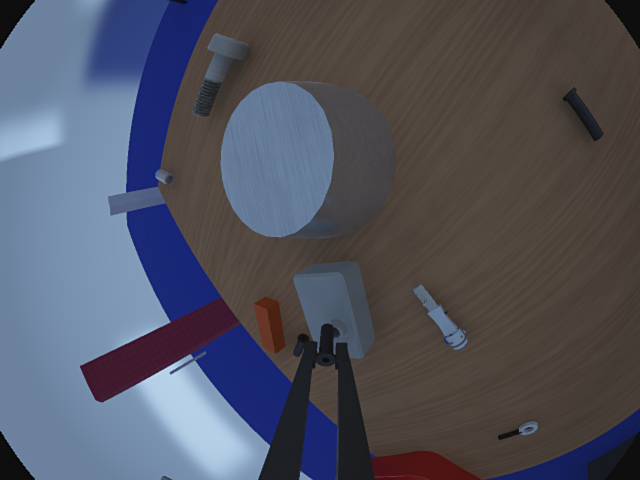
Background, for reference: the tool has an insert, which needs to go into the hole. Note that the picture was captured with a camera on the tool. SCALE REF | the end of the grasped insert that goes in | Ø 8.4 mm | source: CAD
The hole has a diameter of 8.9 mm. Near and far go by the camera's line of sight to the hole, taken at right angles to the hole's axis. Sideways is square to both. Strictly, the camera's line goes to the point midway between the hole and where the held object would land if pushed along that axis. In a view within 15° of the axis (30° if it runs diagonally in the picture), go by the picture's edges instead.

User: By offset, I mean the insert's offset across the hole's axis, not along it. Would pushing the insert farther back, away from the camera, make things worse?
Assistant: No

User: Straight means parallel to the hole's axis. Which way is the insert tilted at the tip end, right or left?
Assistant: Left

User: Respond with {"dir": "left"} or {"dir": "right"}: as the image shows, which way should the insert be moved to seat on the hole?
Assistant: {"dir": "right"}

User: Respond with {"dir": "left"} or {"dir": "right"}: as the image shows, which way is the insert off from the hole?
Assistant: {"dir": "left"}

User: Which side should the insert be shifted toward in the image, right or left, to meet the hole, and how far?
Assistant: Right, 5.0 mm
